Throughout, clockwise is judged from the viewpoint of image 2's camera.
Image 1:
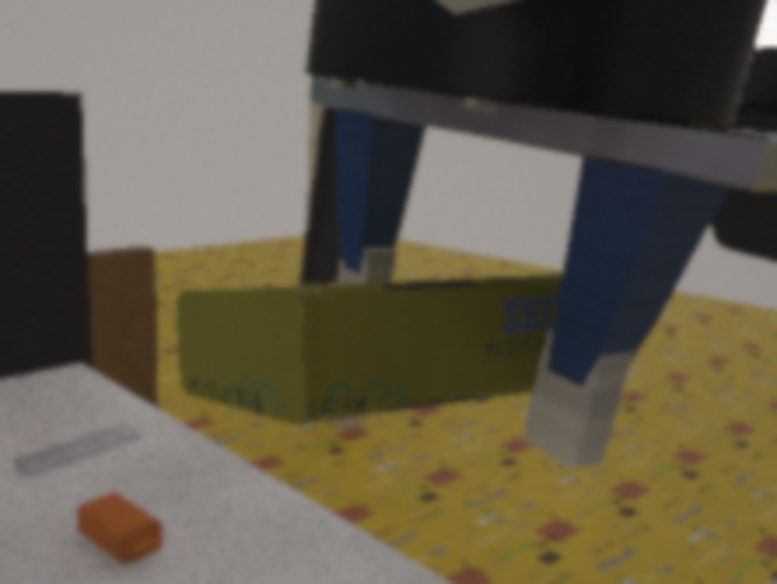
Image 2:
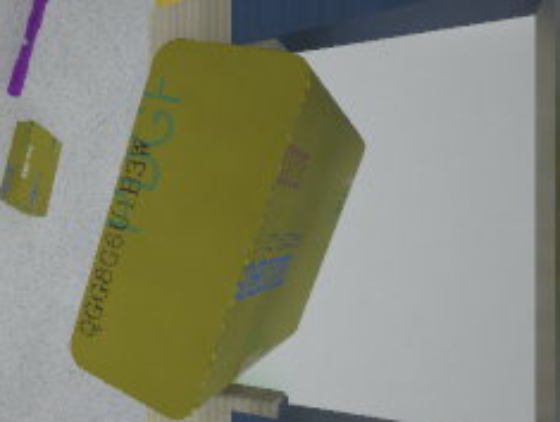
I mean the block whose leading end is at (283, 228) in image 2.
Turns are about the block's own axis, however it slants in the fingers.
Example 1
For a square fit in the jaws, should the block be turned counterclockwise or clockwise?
Counterclockwise
